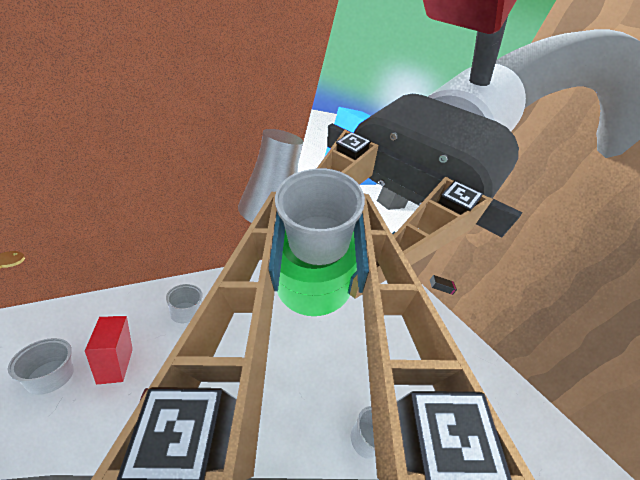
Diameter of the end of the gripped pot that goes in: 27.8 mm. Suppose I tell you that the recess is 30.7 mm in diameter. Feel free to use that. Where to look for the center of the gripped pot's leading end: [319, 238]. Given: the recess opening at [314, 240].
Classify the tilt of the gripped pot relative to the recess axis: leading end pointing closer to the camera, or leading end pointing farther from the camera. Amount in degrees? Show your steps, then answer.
Leading end at [319, 238]
20 mm back along its center line: [319, 207]
If it were straight, that would be at [319, 207]
The difference has a component of 0.0 px closer to the camera
At about 1.83 px/mm, that's 0.0 / 1.83 = 0.0 mm
Its rear end leans asin(0.0 / 20) = 0° that way
Answer: 0°

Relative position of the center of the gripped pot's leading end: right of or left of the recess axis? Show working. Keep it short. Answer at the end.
Leading end at [319, 238], recess at [314, 240]
Gap along the axis ≈ 1.0 mm
Pushed straight in, it lands at [319, 240]
Its miss has a component of 5.2 px right
Scale that way ≈ 2.19 px/mm
Offset = 5.2 / 2.19 = 2.4 mm
Answer: right

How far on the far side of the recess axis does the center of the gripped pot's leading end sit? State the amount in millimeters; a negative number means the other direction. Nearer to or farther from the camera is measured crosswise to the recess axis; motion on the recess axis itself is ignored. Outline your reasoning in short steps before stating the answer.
Leading end at [319, 238], recess at [314, 240]
Gap along the axis ≈ 1.0 mm
Pushed straight in, it lands at [319, 240]
Its miss has a component of 0.1 px closer to the camera
Scale that way ≈ 1.74 px/mm
Offset = 0.1 / 1.74 = 0.1 mm
Answer: -0.1

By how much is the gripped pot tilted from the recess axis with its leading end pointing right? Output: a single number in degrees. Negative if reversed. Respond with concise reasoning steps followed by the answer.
Leading end at [319, 238]
20 mm back along its center line: [319, 207]
If it were straight, that would be at [319, 207]
The difference has a component of 0.0 px left
At about 2.53 px/mm, that's 0.0 / 2.53 = 0.0 mm
Its rear end leans asin(0.0 / 20) = 0° that way
Answer: 0
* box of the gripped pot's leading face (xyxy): [288, 216, 349, 264]
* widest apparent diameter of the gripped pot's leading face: 61 px
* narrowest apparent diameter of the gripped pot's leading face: 48 px
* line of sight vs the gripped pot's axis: 38°
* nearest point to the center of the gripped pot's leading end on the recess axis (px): [314, 238]
